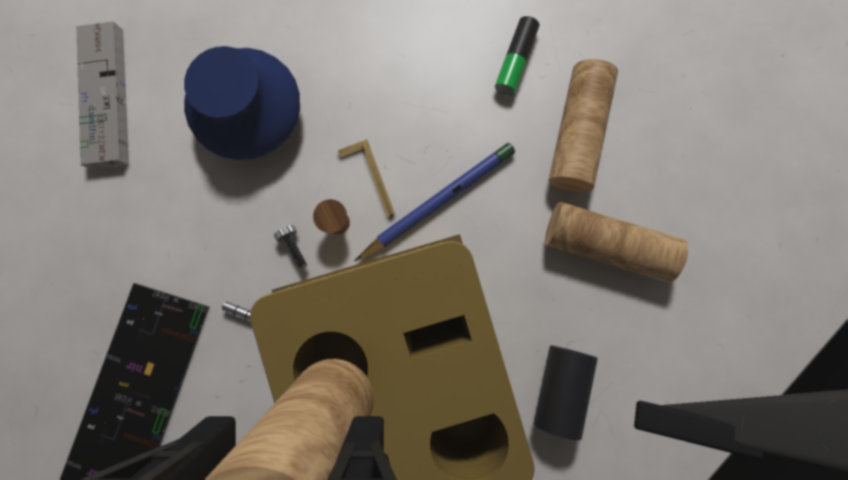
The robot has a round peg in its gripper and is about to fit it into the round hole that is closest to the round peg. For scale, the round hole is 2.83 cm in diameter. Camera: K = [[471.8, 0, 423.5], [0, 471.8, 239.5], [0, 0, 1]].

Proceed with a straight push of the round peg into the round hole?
Not yet. Shift the round peg 4 mm left and 6 mm up in the image. Then guide it straight in.
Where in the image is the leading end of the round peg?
(333, 399)
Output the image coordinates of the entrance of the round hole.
(330, 368)
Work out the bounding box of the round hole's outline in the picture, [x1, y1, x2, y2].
[293, 331, 367, 406]
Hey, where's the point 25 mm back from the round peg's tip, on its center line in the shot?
(316, 429)
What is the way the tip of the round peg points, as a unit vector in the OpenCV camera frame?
[0.00, 0.00, 1.00]
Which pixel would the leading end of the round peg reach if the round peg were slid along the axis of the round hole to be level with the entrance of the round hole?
(341, 385)
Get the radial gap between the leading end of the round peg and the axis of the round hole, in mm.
7
